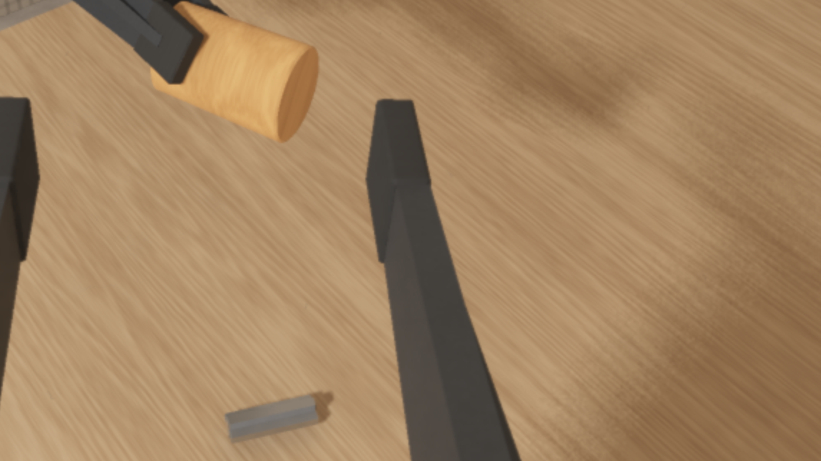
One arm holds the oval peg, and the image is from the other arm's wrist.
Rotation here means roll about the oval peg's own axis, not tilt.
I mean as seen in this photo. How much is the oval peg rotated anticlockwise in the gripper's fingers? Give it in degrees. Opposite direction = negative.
-8
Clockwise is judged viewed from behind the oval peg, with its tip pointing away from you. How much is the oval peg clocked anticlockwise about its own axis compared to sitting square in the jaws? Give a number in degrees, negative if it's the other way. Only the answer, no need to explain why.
8
